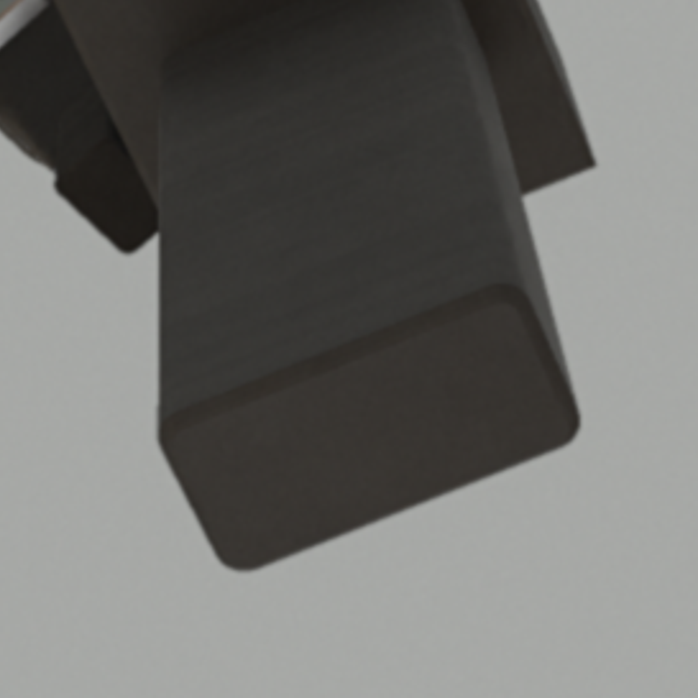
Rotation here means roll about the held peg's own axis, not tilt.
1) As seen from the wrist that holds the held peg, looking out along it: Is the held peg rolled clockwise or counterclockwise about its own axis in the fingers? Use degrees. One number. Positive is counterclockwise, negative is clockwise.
19.3
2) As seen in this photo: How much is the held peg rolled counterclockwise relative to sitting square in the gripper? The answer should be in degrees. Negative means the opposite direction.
-19.3
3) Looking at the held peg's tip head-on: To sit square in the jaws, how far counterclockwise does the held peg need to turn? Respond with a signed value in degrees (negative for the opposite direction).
19.3
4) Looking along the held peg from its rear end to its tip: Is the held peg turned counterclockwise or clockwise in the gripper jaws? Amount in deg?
counterclockwise, 19.3°
